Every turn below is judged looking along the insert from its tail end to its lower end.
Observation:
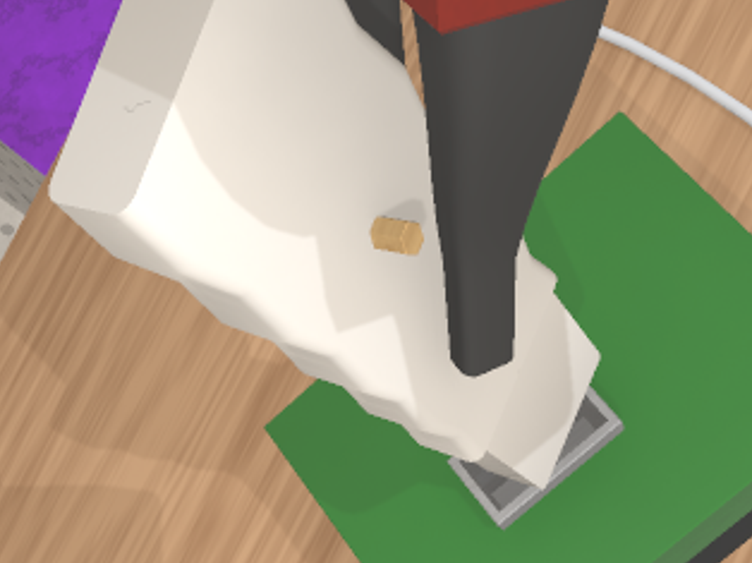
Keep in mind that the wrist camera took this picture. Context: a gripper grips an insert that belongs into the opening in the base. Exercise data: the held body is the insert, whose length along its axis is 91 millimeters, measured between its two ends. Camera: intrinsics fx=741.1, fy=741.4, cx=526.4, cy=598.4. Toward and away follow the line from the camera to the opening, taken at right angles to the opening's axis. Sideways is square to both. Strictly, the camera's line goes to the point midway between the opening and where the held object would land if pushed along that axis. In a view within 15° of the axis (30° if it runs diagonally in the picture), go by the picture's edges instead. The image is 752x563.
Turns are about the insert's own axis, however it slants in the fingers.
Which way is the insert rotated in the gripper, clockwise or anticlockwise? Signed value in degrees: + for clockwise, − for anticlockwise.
-27
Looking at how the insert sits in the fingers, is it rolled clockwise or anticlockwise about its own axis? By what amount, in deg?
27° anticlockwise
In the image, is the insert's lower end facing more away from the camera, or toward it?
away
